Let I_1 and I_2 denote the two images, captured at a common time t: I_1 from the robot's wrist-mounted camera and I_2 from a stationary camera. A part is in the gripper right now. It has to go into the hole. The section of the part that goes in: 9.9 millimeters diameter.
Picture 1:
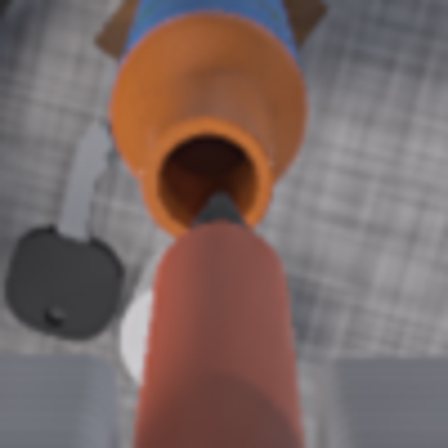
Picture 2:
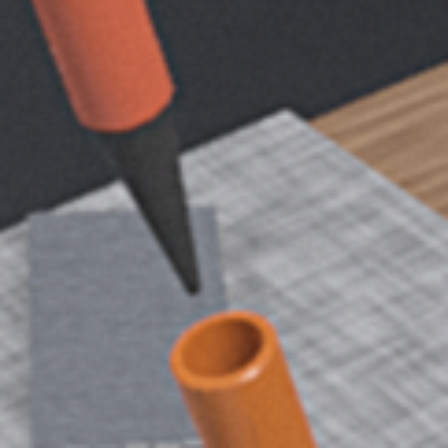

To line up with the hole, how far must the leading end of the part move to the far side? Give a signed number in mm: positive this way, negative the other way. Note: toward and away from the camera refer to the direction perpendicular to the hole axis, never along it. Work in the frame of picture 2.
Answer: -1.2
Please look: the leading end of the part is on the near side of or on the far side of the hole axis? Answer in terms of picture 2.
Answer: far side
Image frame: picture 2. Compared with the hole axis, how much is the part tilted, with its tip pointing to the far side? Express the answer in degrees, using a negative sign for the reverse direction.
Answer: 0
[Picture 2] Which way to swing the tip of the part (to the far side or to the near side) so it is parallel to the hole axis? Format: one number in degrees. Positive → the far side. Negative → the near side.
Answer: 0
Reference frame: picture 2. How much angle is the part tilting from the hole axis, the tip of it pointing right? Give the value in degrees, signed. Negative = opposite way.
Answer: -1
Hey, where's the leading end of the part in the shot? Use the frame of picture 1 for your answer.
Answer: (220, 204)
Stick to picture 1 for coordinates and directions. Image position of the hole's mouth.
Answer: (207, 183)
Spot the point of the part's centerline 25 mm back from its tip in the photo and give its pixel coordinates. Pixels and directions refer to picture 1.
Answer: (220, 273)
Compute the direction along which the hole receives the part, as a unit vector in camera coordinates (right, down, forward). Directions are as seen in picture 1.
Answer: [0.02, -0.16, 0.99]
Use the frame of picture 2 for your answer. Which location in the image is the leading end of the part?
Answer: (194, 290)
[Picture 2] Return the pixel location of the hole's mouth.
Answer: (222, 347)
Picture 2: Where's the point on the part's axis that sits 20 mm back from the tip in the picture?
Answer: (147, 161)
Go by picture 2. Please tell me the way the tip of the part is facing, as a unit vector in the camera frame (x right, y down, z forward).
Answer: [0.23, 0.69, 0.69]
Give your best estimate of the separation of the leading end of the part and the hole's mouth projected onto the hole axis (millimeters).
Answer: 9.0
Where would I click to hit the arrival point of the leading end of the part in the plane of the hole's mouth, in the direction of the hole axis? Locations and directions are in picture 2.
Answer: (215, 344)
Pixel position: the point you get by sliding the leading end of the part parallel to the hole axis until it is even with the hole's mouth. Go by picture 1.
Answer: (220, 184)
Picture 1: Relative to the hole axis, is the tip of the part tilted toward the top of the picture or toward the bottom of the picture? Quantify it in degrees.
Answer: 1° up
